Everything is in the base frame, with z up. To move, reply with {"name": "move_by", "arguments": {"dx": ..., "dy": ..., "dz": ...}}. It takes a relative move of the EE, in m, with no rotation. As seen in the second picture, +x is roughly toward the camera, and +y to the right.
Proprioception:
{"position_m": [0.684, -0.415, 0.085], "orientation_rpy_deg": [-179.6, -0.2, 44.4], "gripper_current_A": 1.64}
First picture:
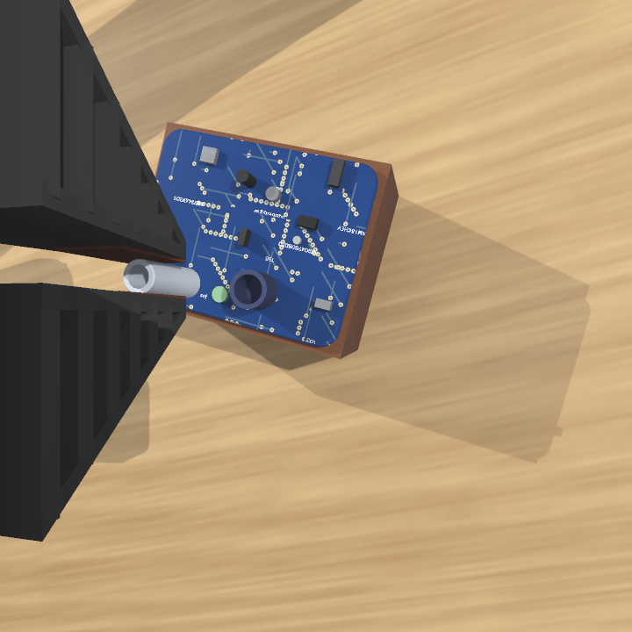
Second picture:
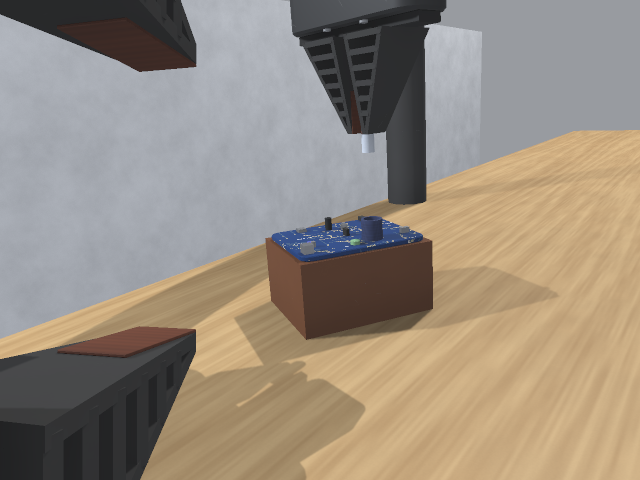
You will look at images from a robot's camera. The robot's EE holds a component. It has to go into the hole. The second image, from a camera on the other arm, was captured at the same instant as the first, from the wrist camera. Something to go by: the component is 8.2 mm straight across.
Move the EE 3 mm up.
{"name": "move_by", "arguments": {"dx": 0.000, "dy": 0.000, "dz": 0.003}}
